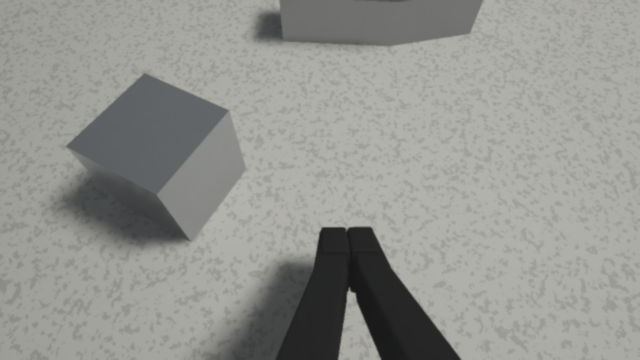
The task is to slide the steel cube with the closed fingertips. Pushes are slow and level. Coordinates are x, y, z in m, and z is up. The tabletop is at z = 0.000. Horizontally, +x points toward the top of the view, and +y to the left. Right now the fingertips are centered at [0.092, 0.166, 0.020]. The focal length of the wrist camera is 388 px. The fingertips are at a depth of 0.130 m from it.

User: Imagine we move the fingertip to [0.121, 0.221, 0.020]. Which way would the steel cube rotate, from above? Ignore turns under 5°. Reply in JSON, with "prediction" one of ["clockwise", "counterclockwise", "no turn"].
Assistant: {"prediction": "no turn"}
